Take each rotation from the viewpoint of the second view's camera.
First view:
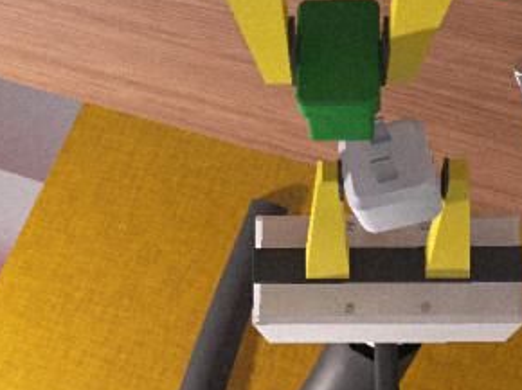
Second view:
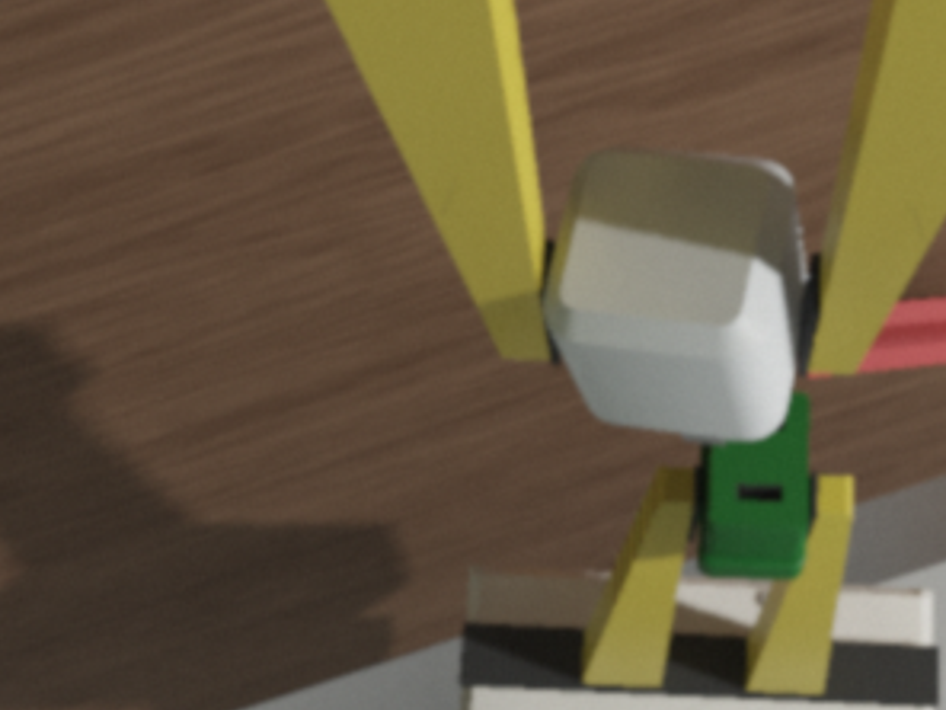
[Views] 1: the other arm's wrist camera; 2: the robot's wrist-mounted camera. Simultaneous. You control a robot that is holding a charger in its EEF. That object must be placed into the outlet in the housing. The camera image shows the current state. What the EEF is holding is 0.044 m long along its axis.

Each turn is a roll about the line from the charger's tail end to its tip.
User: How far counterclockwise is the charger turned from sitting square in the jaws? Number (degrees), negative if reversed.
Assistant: -10

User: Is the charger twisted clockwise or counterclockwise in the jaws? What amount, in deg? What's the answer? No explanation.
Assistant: Clockwise, 10 degrees
